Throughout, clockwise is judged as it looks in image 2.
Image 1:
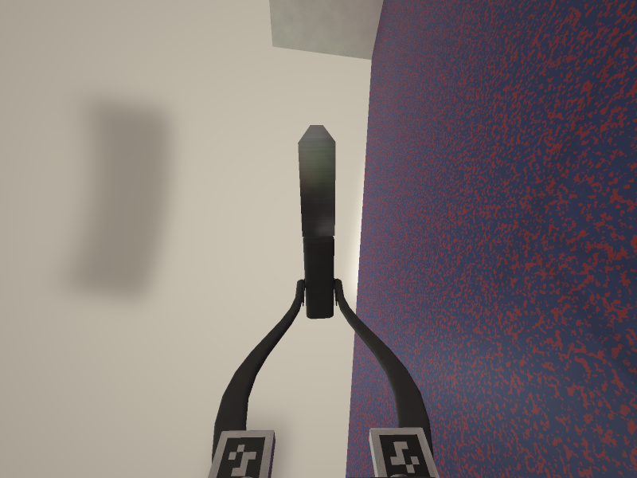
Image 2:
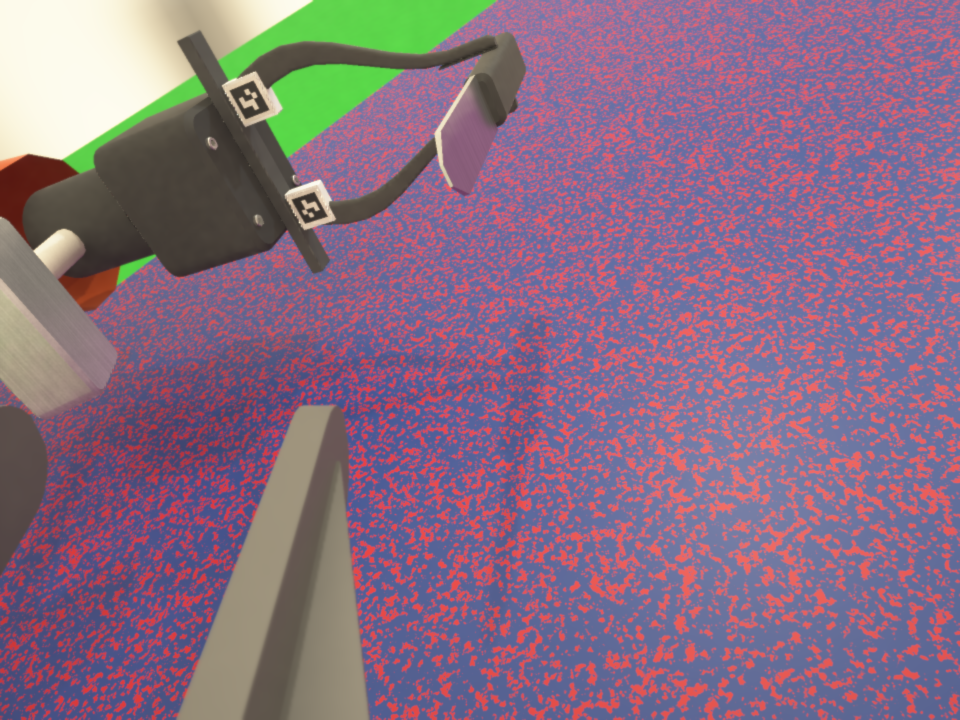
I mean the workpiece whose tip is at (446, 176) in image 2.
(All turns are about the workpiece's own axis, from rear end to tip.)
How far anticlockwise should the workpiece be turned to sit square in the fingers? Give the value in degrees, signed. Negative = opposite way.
-3
